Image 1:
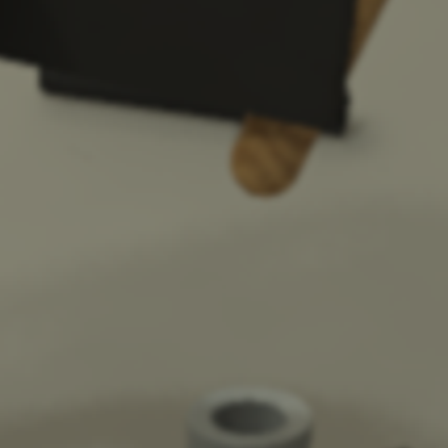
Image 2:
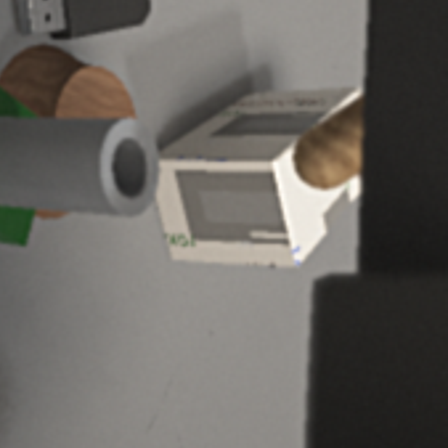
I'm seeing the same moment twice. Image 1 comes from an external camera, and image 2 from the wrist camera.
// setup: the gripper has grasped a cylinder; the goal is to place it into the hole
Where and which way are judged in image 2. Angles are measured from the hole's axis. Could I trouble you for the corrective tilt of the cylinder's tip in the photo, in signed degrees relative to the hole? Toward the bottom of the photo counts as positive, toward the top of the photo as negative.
-29°
